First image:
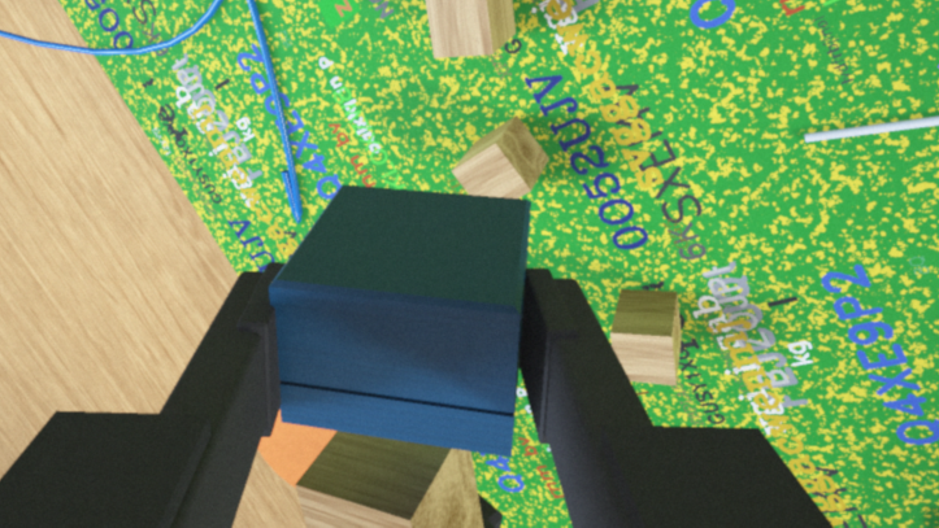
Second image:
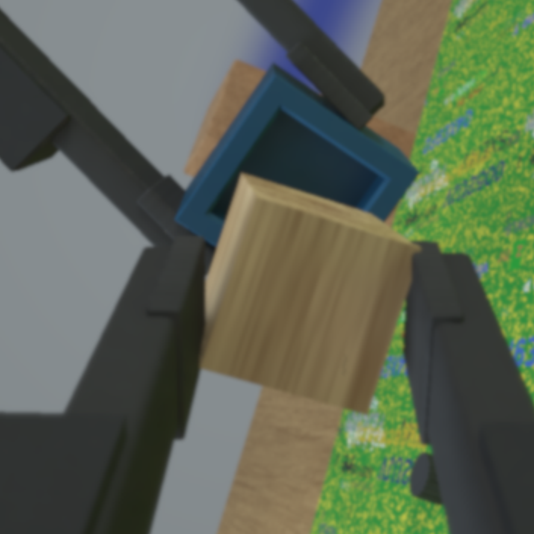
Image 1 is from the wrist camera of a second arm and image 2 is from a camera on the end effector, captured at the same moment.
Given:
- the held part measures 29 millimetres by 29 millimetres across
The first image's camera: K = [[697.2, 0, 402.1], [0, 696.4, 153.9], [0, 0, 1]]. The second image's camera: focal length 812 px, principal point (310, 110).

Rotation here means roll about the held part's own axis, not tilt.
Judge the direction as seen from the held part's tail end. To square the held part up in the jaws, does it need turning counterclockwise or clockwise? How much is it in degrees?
Counterclockwise, 17.1°
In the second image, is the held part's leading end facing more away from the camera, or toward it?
Away
